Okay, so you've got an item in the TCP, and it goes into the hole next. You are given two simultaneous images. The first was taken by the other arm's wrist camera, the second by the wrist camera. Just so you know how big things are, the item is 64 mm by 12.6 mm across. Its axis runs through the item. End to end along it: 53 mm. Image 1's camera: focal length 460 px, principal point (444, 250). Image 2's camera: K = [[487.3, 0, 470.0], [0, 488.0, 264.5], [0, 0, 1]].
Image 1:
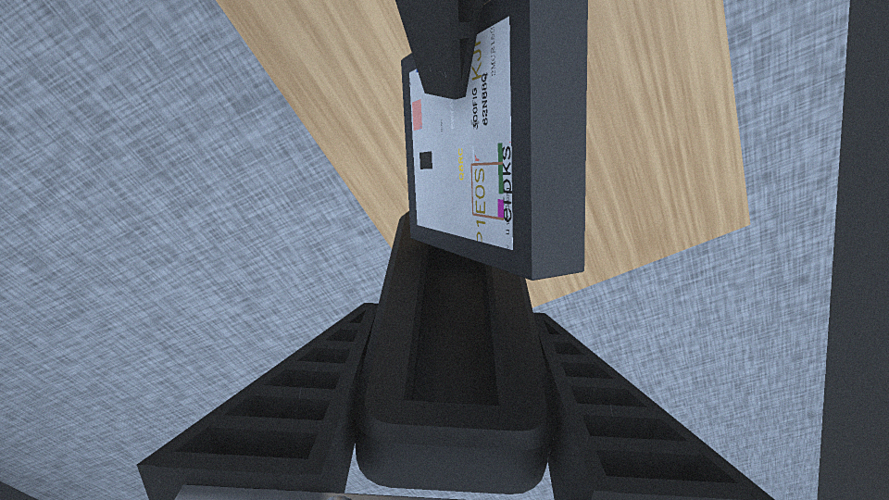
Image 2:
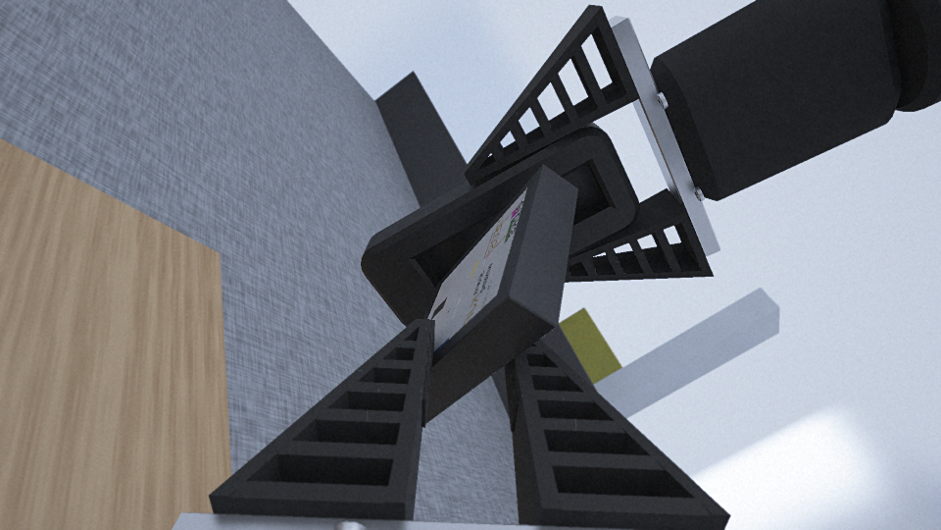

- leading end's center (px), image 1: (478, 251)
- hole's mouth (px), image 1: (456, 295)
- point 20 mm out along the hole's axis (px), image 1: (461, 228)
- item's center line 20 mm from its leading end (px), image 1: (475, 172)
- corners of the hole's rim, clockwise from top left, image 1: (429, 231), (483, 234), (499, 399), (411, 394)
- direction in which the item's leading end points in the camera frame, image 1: [0.04, 0.98, 0.18]
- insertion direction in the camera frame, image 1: [-0.05, 0.86, 0.50]
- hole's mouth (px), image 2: (510, 234)
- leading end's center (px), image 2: (499, 241)
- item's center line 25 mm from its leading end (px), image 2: (482, 295)
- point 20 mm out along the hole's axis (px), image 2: (514, 260)
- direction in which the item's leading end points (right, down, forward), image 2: [0.24, -0.66, 0.72]
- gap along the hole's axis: 12.2 mm
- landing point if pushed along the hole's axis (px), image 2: (497, 227)
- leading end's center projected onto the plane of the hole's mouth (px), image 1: (474, 290)
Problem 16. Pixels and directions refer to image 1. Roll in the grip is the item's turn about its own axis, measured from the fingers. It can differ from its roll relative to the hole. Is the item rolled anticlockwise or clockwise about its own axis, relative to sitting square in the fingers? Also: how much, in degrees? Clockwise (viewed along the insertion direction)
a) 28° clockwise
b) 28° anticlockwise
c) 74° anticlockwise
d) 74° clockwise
a
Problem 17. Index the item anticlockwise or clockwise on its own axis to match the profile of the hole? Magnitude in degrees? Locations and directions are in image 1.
26° clockwise
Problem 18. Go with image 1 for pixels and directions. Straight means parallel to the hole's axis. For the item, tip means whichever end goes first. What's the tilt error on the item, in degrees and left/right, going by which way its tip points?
7° right
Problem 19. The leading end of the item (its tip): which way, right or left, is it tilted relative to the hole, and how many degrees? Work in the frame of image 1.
Right, 7°
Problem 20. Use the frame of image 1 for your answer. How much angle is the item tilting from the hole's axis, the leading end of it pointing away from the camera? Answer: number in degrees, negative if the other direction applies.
-20
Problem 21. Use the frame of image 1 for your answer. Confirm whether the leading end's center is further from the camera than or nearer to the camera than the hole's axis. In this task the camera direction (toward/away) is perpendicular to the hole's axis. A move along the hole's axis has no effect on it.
further
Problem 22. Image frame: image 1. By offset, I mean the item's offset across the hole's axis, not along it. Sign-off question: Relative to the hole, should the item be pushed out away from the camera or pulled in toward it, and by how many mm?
In toward the camera, 2.7 mm
